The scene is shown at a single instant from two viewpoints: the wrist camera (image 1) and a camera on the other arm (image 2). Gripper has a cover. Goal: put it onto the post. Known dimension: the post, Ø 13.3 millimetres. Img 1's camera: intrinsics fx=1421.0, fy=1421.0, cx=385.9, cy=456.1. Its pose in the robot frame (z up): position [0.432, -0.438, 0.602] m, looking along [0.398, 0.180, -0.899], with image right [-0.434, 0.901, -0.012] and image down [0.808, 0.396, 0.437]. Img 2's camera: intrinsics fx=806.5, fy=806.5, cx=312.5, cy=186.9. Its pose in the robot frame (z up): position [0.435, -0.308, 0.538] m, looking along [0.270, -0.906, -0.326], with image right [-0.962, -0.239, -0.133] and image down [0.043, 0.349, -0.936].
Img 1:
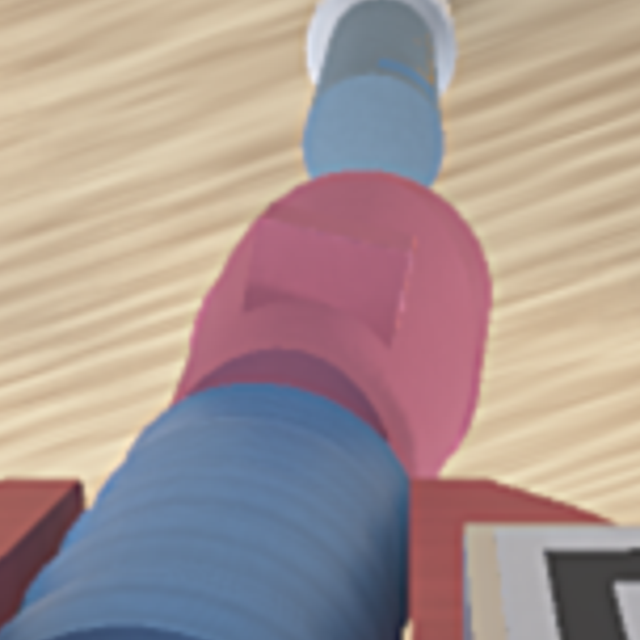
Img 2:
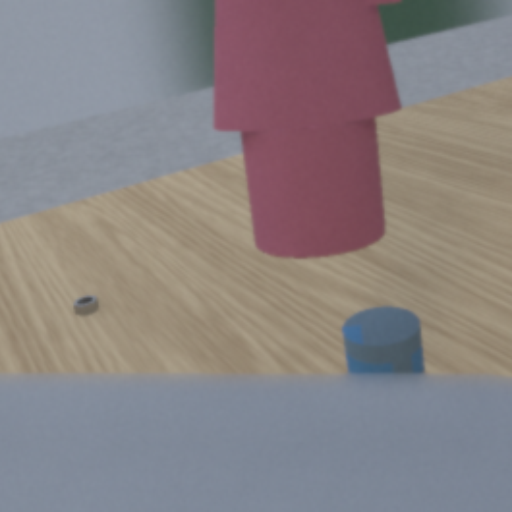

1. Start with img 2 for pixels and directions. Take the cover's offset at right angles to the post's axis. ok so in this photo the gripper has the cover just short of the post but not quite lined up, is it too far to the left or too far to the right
too far to the left
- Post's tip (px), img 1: (373, 146)
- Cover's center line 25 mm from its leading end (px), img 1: (321, 400)
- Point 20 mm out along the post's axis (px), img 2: (367, 216)
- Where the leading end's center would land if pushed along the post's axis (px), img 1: (371, 231)
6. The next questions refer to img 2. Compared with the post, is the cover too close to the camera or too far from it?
Too close
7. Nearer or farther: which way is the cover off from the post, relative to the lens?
Nearer
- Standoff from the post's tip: 18.0 mm
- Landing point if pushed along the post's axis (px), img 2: (334, 335)
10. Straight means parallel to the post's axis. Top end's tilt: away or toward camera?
away
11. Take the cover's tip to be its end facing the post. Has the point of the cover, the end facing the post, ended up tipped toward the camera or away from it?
Toward the camera
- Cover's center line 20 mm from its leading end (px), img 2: (306, 114)
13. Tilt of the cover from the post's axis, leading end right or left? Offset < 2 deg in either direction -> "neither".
neither
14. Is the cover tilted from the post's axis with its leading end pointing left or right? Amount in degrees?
1 deg left
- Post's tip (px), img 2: (380, 325)
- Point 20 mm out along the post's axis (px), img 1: (367, 206)
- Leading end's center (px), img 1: (366, 294)
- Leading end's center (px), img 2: (320, 237)
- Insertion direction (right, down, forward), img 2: [0.13, 0.94, 0.33]
